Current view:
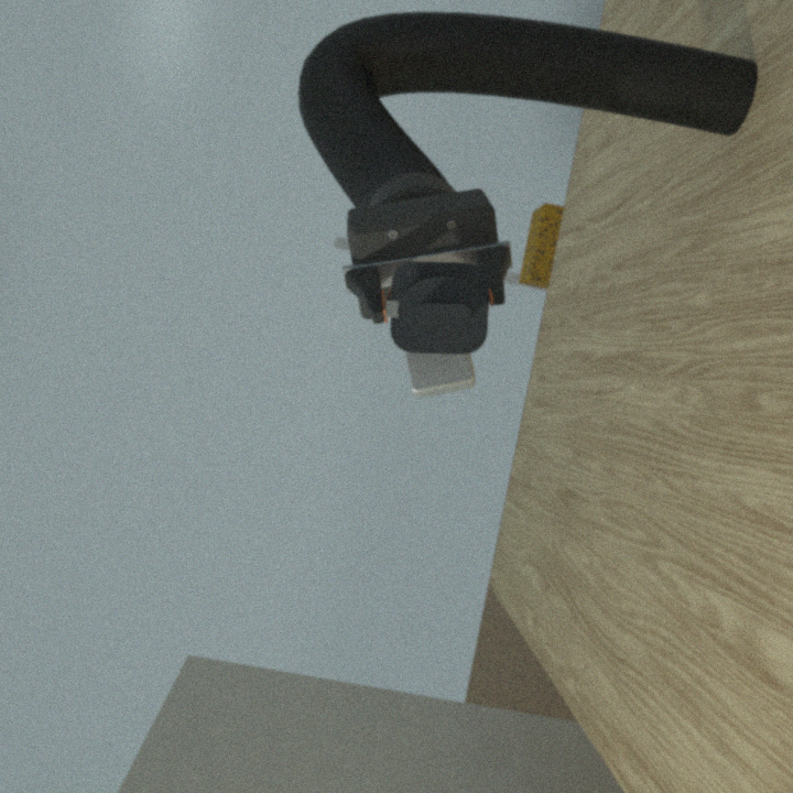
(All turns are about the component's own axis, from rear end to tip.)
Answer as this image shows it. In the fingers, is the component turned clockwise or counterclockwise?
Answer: Clockwise
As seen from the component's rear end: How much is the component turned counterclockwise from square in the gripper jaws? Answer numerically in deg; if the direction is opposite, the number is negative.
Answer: 10
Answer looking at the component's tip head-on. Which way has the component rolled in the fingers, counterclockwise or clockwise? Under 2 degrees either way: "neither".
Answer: Clockwise
